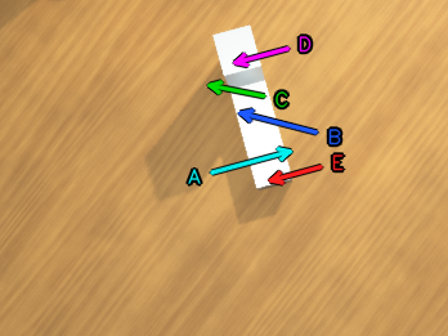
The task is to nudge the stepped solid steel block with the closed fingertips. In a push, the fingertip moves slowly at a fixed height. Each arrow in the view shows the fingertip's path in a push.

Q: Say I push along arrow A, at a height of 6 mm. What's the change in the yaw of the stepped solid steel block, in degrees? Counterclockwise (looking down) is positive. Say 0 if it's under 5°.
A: 32
